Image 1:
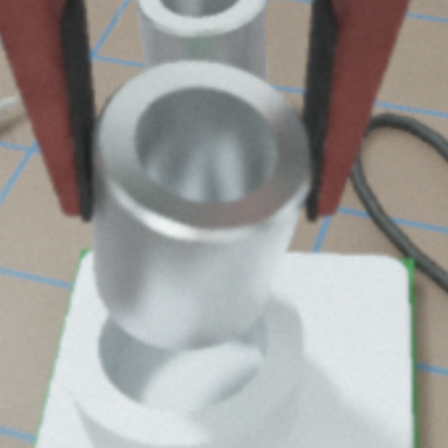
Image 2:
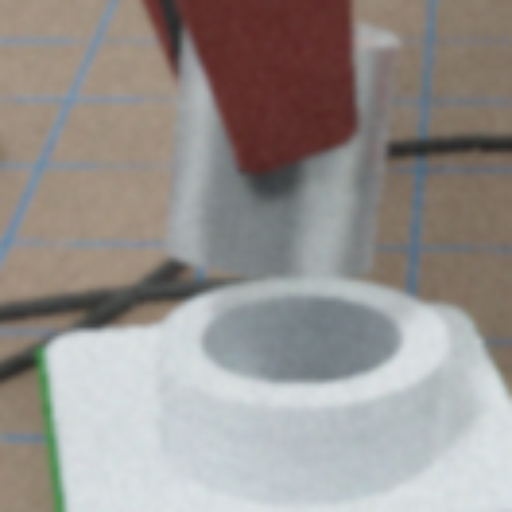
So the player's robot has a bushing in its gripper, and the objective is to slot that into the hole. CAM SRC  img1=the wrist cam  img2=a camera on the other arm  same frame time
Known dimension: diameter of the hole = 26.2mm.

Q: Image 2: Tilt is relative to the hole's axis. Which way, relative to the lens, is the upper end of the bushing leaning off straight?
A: Away from the lens

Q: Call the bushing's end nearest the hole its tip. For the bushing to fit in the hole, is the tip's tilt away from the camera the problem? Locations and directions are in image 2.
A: No

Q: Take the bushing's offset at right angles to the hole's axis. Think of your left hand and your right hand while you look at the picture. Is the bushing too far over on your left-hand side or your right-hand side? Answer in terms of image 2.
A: It's too far over on the left-hand side.

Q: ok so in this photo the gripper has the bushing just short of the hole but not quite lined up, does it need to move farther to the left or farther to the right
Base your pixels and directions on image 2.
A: farther to the right

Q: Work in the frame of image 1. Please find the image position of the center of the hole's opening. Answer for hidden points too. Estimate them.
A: (182, 340)

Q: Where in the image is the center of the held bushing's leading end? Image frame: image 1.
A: (182, 271)

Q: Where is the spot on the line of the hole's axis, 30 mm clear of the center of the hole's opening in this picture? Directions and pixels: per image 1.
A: (161, 192)

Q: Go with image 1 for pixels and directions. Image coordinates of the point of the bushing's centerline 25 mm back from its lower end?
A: (203, 156)

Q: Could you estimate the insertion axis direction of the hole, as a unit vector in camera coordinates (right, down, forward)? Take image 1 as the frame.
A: [0.06, 0.53, 0.85]

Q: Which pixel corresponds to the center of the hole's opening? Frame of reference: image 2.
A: (301, 338)

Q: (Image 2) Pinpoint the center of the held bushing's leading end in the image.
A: (267, 257)

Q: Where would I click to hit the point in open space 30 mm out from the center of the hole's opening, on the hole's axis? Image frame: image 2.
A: (301, 105)

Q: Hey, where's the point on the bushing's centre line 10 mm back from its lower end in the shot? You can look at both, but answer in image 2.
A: (276, 174)

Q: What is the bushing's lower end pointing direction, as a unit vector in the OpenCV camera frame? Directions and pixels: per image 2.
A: [-0.08, 0.91, 0.41]

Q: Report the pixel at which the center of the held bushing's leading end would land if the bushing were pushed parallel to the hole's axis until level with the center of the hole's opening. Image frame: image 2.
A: (268, 339)

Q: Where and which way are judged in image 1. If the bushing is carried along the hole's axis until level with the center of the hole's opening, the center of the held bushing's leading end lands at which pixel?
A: (188, 319)

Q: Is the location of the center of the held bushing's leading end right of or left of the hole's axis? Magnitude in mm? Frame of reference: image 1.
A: Right, 1.4 mm
